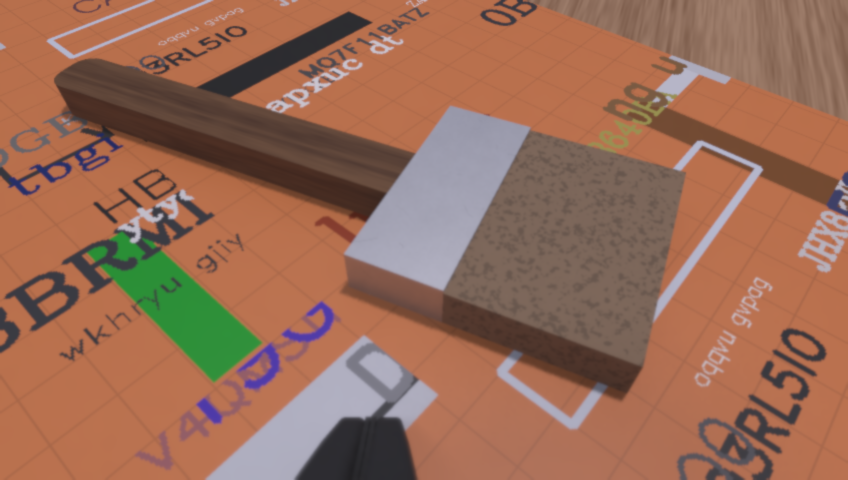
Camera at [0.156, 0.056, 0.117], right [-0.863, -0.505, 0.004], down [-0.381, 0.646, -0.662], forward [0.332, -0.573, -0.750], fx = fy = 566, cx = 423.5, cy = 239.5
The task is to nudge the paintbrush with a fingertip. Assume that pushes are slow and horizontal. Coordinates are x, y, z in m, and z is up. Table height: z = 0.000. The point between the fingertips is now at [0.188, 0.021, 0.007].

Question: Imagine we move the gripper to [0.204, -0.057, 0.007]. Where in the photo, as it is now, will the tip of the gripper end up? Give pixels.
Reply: [477, 175]

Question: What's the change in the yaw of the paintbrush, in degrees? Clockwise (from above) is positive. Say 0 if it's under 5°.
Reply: -20

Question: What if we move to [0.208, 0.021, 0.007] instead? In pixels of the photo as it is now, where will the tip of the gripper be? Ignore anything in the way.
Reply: [292, 382]
